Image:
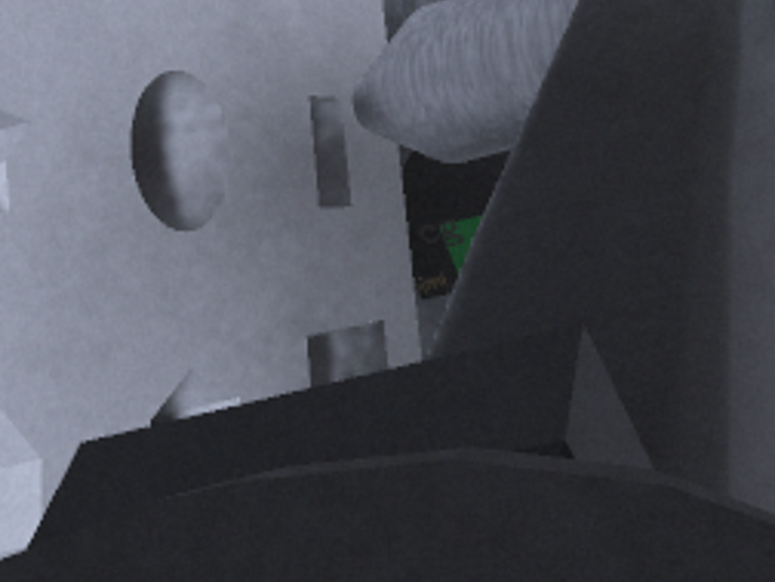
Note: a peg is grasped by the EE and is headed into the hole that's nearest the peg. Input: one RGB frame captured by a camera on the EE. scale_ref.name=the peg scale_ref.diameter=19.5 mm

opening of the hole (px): (182, 149)
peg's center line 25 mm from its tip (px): (534, 56)
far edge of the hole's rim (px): (228, 137)
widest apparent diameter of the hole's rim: 161 px
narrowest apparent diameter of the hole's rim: 99 px
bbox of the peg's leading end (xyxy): [352, 75, 390, 131]
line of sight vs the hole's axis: 55°
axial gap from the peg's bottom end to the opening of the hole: 27.7 mm
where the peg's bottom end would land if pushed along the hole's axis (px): (179, 154)
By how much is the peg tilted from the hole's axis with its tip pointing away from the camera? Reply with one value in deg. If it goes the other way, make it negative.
11
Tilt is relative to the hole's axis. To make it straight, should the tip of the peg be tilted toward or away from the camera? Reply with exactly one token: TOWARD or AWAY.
TOWARD
